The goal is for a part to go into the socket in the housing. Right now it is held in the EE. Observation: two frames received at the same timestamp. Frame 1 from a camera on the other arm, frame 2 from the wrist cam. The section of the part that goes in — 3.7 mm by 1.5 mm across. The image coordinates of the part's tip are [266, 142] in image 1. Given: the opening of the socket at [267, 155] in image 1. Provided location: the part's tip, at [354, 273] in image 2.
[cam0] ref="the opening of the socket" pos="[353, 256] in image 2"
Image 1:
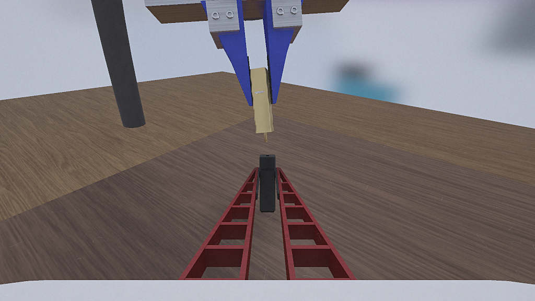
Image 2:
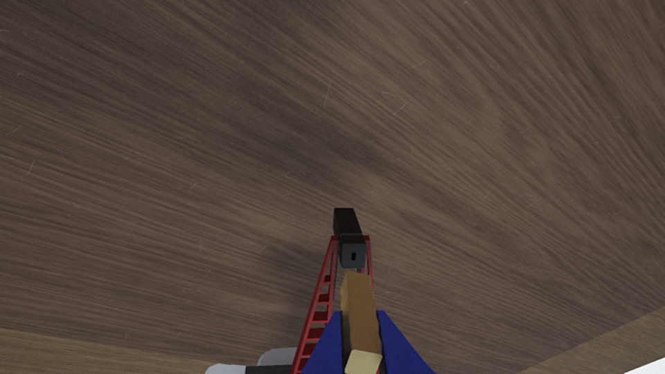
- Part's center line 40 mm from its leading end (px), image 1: [260, 81]
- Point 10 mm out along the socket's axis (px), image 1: [267, 141]
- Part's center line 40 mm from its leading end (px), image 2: [361, 345]
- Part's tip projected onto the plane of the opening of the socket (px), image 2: [351, 261]
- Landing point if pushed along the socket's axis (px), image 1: [266, 156]
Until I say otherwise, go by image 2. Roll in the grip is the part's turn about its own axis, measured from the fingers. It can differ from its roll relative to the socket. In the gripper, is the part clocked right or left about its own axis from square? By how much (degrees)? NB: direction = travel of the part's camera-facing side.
Hard to tell from this view: somewhere between 3° left and 31° right. A closer look or another angle would help.
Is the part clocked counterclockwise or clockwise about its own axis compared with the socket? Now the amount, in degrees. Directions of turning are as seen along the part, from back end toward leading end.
Unclear from this view: somewhere between 22° clockwise and 13° counterclockwise. I'd look again from closer, or from another side.
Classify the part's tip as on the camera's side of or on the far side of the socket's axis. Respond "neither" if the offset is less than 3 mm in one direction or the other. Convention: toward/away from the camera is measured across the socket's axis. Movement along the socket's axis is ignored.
neither
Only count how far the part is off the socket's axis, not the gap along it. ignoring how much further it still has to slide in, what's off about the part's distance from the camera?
it's too far
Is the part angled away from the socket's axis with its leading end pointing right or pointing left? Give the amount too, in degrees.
Right, 6°
